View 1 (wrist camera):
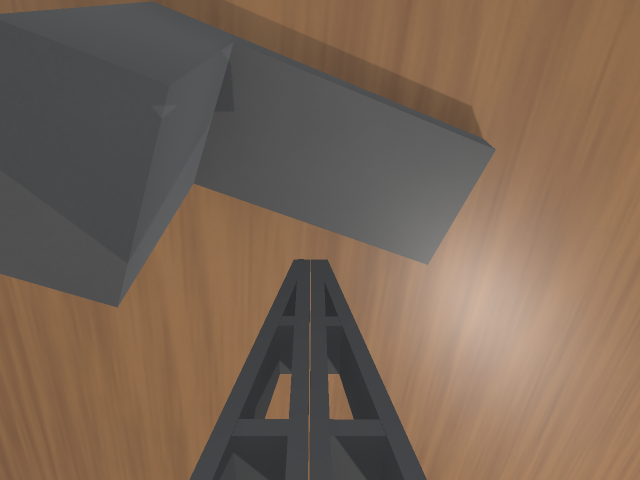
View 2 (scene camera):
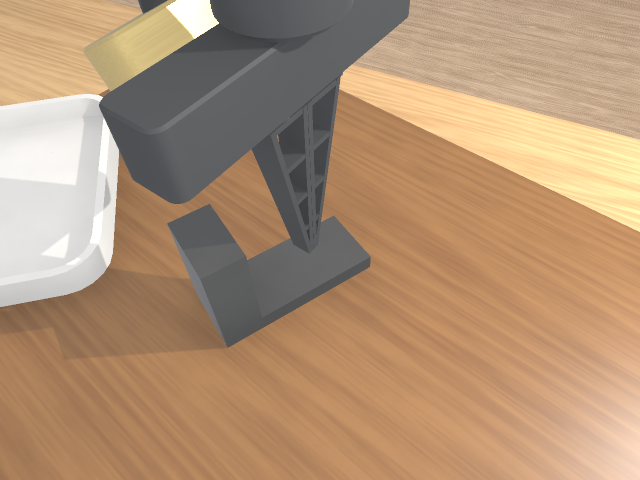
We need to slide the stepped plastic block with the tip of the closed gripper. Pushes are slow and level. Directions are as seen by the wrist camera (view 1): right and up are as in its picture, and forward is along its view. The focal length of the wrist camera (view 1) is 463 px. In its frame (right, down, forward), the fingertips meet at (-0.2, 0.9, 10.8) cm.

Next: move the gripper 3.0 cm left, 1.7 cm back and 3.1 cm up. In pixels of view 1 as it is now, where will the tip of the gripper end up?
(154, 131)

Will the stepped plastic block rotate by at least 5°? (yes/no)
no

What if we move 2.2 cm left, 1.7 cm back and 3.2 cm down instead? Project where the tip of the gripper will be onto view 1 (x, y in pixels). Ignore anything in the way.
(196, 451)

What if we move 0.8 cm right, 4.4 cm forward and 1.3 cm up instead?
(338, 229)

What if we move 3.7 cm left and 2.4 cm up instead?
(151, 177)

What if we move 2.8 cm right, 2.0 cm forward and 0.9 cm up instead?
(413, 240)

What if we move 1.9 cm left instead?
(227, 279)

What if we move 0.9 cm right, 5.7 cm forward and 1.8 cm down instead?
(338, 316)

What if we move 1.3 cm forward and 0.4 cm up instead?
(311, 259)
